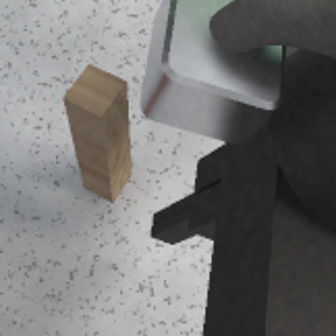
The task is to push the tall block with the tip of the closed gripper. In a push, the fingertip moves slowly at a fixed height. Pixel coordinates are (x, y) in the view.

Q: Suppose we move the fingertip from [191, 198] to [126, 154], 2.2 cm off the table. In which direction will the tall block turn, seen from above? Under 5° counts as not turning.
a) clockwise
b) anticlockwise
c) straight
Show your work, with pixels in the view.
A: In the view, it goes mostly left.
The center of mass is at [102, 141]. Projected to the push's height, it's at [105, 164].
The push's line passes above the center of mass.
Pushing left, above the center of mass, turns it counterclockwise.
Answer: b
